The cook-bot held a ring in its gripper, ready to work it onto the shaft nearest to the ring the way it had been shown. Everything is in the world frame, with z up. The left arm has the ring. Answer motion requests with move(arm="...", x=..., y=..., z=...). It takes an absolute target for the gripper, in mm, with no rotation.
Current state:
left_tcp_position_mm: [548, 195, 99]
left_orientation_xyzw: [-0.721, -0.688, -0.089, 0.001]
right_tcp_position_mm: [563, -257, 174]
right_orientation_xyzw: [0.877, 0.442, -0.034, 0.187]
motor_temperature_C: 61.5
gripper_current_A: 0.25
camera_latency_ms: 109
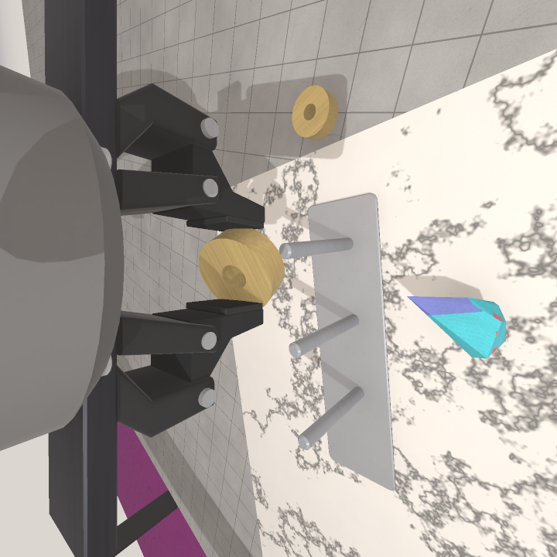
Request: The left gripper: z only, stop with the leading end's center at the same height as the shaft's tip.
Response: move(arm="left", x=548, y=195, z=67)
